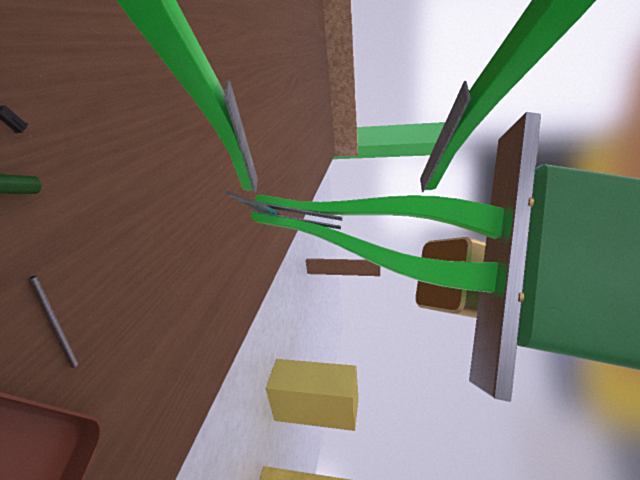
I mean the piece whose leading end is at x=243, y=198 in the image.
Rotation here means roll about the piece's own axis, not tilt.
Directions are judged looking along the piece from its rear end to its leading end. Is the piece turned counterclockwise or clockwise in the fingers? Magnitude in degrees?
12.2° counterclockwise
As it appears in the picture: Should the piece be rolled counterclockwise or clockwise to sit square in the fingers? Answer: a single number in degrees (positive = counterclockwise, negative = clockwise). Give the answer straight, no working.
+12.2
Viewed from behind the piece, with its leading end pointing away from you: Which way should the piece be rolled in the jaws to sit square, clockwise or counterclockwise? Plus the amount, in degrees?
12.2° clockwise
